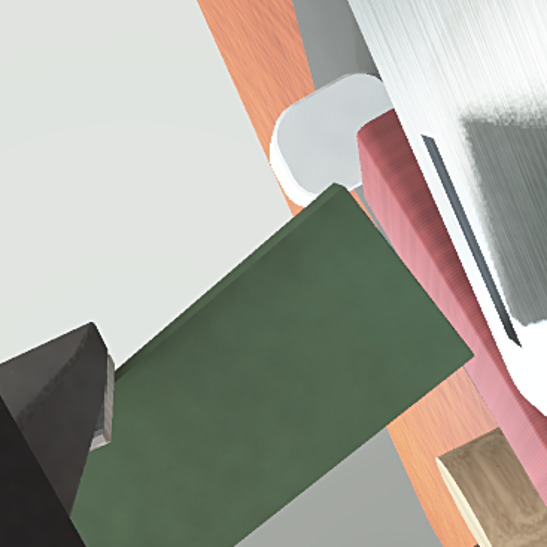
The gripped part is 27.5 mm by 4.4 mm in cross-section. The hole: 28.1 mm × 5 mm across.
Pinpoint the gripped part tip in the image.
(406, 270)
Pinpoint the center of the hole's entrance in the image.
(473, 244)
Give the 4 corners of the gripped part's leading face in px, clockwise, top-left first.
(334, 181), (344, 185), (475, 355), (462, 346)
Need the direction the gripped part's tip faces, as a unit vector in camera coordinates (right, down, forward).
[0.75, -0.63, -0.18]
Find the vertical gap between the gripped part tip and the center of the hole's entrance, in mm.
7.6 mm
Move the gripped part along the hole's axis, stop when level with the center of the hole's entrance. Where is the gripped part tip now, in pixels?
(464, 239)
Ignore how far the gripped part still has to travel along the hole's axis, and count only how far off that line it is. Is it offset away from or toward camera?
Away
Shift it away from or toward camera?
Toward
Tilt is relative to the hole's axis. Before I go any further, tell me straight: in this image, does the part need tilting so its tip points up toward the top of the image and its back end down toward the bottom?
No
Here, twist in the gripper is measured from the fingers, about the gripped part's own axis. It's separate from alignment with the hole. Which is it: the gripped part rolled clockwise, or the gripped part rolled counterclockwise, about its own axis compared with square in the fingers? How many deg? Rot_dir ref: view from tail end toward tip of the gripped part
Counterclockwise, 0.6°
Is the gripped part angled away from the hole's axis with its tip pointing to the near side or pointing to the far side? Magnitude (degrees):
Near side, 1.0°
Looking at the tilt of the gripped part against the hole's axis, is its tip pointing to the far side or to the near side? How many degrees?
Near side, 1.0°
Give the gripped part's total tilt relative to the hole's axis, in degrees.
12.2°
